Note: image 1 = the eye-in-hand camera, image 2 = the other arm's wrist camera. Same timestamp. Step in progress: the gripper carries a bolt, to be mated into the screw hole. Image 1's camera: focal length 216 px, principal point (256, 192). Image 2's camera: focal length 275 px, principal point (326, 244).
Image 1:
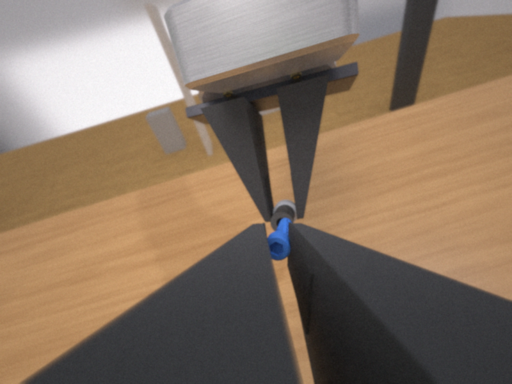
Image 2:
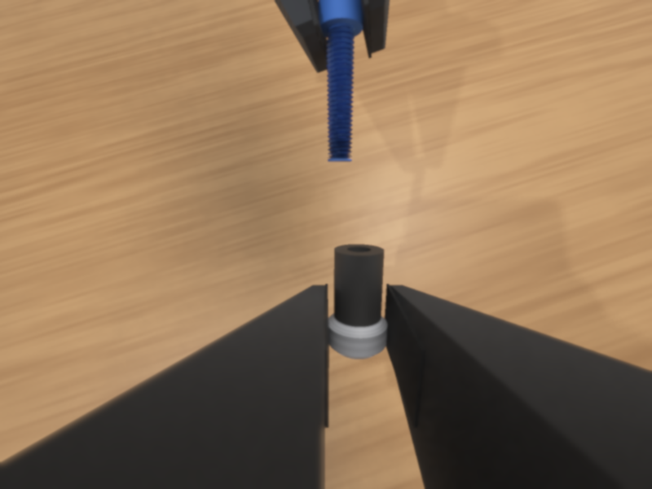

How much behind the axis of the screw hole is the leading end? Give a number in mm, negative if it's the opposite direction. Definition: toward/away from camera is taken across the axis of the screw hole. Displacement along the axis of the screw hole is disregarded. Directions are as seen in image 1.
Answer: -7.1
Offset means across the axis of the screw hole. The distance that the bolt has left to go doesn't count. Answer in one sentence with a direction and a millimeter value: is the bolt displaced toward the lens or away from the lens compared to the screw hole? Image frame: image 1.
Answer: It is displaced 7.1 mm toward the lens.
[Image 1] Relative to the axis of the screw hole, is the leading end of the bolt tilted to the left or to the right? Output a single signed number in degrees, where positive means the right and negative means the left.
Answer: 1
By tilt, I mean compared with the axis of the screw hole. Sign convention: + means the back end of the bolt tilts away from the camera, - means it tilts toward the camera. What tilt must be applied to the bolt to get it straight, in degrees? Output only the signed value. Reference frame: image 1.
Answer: +2
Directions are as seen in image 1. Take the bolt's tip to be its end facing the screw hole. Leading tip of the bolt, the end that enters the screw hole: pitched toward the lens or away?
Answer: Away
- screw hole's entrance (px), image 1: (281, 223)
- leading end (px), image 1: (285, 223)
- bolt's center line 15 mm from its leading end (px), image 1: (281, 235)
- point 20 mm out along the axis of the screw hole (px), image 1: (275, 237)
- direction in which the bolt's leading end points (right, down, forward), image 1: [0.23, -0.13, 0.96]
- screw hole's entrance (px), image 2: (359, 249)
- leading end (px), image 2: (339, 161)
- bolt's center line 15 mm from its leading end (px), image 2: (340, 75)
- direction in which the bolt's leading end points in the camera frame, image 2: [0.01, 0.97, 0.25]
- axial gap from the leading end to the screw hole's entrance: 19.0 mm
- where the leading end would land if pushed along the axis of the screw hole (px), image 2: (338, 255)
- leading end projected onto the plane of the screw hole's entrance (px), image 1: (289, 211)
